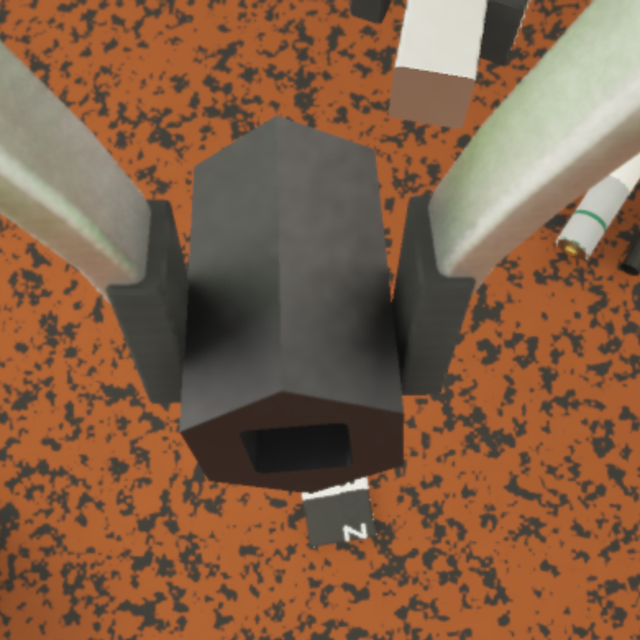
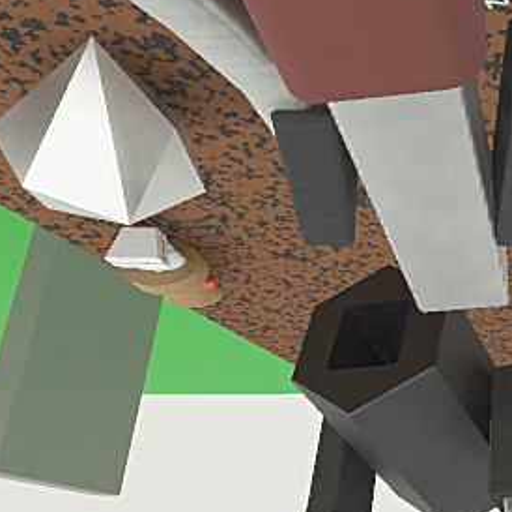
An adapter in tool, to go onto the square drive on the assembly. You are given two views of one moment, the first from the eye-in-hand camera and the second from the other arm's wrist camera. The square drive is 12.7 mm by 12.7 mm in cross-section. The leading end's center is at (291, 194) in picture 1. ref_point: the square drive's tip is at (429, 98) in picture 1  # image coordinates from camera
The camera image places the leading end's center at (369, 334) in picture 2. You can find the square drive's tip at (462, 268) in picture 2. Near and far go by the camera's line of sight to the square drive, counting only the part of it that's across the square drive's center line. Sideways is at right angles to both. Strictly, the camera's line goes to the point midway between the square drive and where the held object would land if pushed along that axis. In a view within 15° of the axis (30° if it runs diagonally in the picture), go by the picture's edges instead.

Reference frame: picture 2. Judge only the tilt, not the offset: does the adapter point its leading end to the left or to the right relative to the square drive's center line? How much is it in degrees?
6.5° left
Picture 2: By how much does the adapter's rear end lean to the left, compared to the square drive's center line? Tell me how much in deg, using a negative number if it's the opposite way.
-6.5
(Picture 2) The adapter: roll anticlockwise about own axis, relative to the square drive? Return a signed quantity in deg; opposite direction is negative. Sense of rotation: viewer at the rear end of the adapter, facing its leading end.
6.2
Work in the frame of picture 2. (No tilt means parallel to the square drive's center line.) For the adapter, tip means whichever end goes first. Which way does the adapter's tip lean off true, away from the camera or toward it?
Away
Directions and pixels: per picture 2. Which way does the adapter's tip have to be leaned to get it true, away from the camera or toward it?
Toward
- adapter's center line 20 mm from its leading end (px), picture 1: (294, 298)
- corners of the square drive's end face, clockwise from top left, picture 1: (394, 65), (476, 79), (461, 129), (387, 116)
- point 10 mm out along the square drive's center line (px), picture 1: (420, 152)
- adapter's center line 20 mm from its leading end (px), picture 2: (417, 397)
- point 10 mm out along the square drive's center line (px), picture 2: (471, 297)
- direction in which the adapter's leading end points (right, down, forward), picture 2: [-0.36, -0.65, -0.67]
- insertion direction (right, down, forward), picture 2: [-0.15, -0.48, -0.86]
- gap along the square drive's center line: 21.2 mm
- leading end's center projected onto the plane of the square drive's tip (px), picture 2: (335, 277)
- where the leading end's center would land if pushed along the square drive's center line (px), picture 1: (316, 80)
